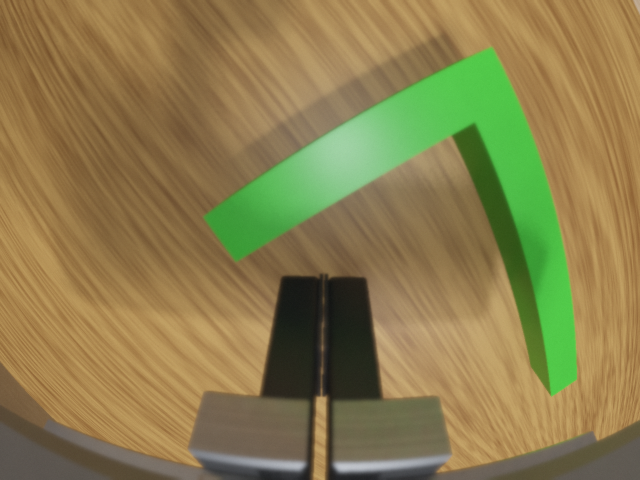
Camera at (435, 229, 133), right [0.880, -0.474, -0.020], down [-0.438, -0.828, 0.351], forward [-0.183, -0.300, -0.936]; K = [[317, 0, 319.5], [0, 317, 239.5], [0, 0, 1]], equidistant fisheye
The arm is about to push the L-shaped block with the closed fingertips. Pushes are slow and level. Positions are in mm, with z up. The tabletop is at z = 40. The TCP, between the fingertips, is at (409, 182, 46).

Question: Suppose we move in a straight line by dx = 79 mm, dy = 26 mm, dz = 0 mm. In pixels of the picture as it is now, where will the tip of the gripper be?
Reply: (515, 117)

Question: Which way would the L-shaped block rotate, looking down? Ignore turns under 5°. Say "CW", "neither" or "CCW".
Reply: CW

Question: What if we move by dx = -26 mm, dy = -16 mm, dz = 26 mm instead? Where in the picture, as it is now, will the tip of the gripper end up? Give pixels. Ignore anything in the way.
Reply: (270, 417)

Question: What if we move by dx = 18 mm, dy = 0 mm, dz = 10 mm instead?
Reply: (378, 296)
